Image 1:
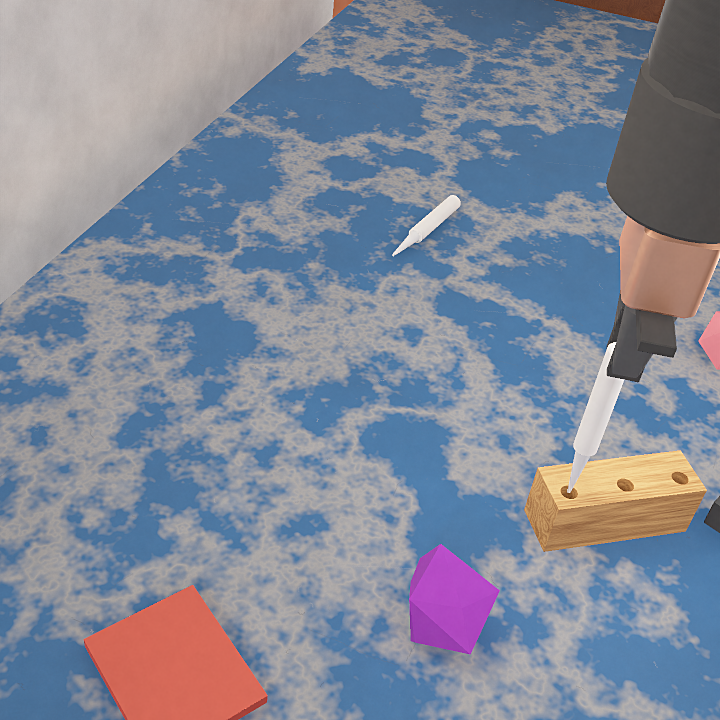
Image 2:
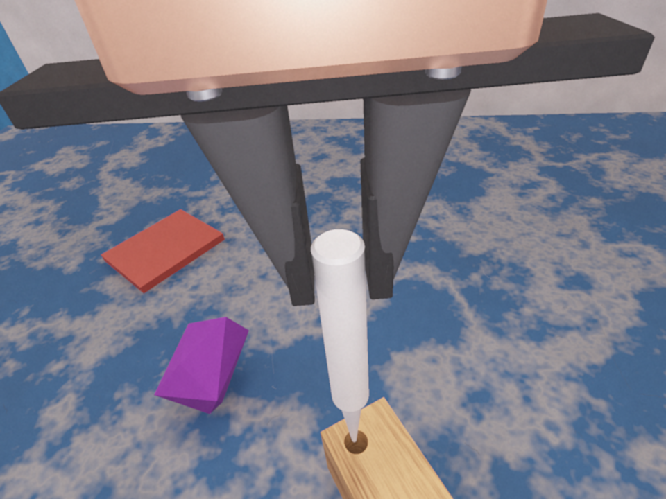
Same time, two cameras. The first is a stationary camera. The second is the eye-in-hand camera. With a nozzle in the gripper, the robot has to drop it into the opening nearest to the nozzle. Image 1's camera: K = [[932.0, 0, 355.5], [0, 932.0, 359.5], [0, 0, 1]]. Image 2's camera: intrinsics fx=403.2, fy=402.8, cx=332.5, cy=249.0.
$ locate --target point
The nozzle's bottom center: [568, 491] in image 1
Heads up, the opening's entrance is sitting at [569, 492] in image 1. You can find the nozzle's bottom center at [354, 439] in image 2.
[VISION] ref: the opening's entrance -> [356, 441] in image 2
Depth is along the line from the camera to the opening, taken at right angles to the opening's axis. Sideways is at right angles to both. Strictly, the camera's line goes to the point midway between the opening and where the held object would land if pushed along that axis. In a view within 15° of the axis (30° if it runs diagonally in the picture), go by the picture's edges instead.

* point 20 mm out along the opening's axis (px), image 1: [577, 468]
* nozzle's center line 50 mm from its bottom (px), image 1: [591, 430]
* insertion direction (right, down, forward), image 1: [-0.09, 0.75, 0.65]
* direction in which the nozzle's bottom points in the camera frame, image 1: [-0.09, 0.75, 0.65]
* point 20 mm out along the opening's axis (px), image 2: [354, 419]
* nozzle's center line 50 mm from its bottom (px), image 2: [348, 373]
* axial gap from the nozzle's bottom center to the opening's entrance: 0.0012 m
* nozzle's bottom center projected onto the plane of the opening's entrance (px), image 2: [354, 441]
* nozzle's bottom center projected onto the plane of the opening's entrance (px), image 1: [568, 493]
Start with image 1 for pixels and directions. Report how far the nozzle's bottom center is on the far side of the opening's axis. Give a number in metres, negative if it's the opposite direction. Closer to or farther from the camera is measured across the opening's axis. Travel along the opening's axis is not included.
-0.0008
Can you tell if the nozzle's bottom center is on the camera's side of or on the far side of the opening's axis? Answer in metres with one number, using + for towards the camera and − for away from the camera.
0.0008
